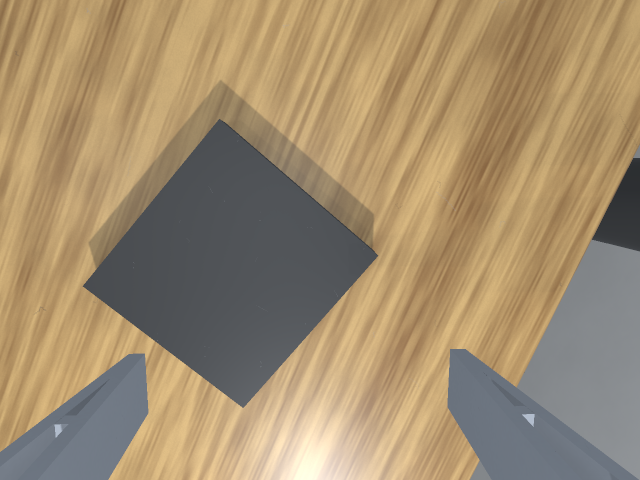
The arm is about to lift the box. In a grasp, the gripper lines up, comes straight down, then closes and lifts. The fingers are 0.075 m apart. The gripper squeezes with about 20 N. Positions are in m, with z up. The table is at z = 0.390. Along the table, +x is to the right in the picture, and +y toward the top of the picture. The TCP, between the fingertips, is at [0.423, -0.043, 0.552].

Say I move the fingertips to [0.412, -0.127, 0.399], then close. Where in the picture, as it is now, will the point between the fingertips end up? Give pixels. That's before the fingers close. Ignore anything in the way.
[282, 395]

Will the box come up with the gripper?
No.
